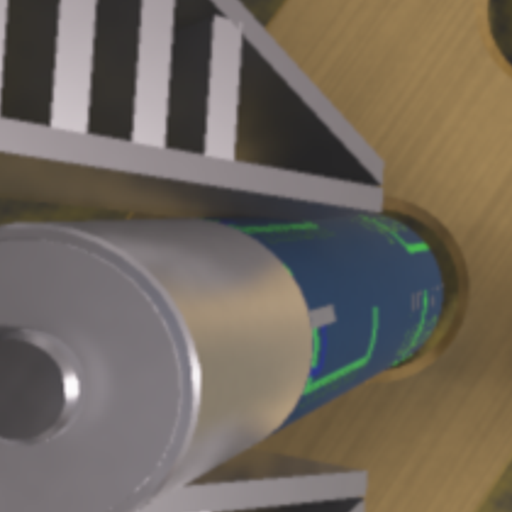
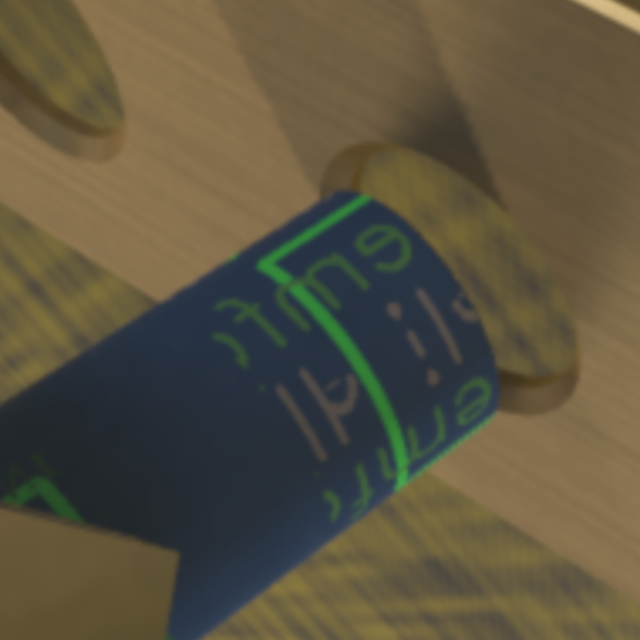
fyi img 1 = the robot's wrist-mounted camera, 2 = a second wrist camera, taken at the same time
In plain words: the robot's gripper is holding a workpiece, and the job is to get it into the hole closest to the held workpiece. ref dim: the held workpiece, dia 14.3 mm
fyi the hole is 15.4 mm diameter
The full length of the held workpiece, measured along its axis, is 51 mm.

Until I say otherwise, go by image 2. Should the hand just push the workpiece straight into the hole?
Not yet. Tilt the workpiece's tail end 8° toward the bottom of the picture and 5° nearer to the camera, pivoting on its leading end. Then slide it straight in.
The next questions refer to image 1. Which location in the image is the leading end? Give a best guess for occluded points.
[364, 291]
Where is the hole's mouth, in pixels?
[373, 288]
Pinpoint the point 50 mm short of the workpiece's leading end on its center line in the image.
[32, 384]
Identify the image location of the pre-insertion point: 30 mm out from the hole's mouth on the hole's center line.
[286, 263]
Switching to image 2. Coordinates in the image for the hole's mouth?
[447, 287]
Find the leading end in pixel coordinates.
[411, 310]
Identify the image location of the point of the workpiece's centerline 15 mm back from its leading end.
[183, 469]
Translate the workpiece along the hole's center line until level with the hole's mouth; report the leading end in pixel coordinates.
[440, 282]
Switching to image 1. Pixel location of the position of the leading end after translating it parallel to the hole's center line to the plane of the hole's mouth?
[369, 292]
